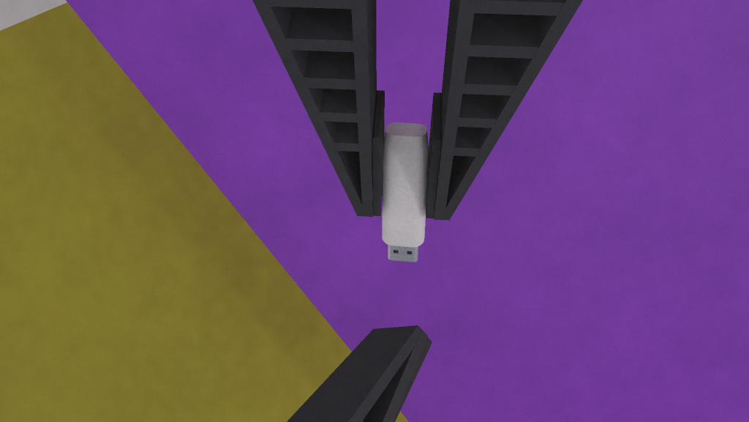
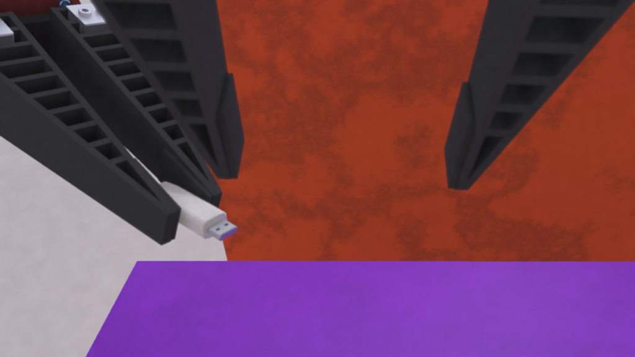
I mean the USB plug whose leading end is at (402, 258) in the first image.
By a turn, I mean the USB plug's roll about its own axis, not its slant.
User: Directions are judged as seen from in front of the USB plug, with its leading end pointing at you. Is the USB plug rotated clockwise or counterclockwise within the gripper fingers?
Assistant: counterclockwise
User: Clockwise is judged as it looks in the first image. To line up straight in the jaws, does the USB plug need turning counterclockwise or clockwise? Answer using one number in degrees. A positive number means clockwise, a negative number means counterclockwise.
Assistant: -5
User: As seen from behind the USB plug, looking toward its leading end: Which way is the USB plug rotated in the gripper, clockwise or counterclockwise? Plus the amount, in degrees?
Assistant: 5° clockwise
